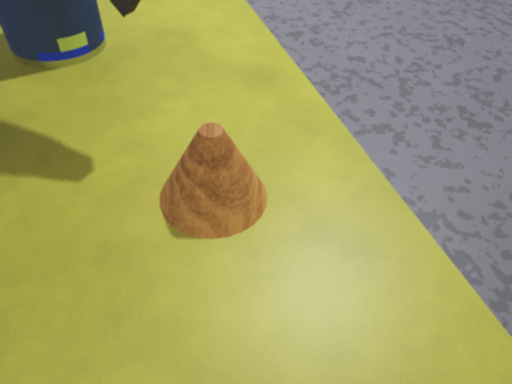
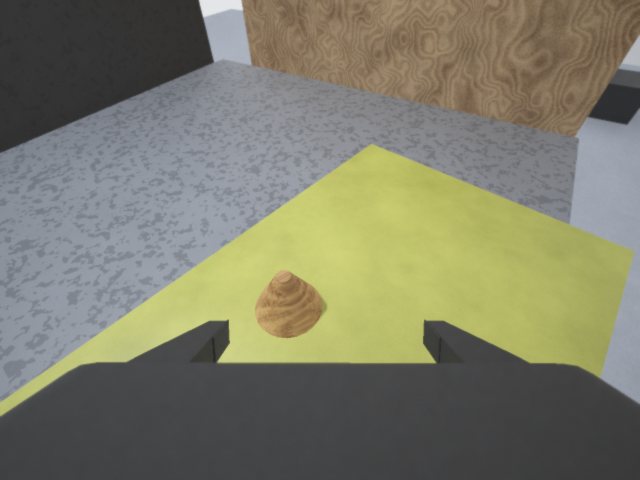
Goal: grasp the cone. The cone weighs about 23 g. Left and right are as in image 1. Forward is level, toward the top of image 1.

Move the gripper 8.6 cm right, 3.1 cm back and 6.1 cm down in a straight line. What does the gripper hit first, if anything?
Nothing
